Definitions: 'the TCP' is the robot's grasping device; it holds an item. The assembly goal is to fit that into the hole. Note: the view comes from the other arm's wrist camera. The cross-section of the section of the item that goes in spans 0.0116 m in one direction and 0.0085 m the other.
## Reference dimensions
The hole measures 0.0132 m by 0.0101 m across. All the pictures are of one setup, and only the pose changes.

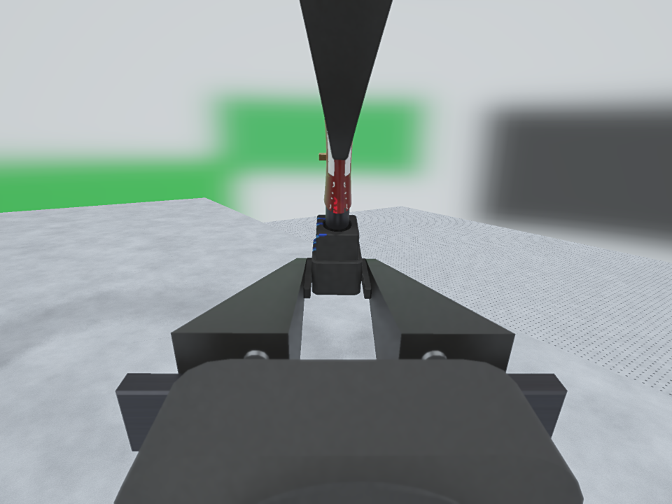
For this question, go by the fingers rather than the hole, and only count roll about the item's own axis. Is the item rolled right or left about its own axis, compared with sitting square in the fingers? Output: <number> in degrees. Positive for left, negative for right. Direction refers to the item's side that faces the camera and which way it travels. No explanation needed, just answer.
0
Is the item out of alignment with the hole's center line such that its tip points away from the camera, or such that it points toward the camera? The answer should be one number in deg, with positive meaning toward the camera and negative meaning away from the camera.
0
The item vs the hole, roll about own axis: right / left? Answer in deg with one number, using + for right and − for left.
0
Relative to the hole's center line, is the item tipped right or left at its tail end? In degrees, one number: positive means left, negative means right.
0
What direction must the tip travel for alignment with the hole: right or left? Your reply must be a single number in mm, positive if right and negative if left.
0.0

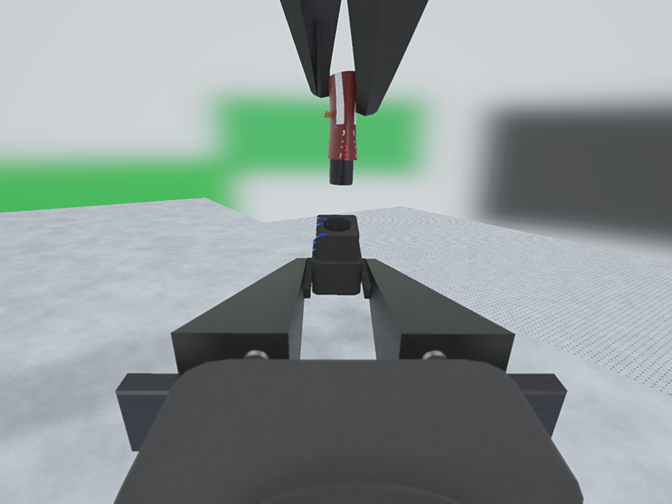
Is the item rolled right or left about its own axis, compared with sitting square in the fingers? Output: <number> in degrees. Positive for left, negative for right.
28
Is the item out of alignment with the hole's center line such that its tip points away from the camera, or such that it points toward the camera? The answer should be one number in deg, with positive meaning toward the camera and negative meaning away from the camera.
12
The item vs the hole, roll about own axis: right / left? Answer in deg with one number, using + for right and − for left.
10
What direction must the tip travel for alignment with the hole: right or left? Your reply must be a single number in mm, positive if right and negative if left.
-1.0
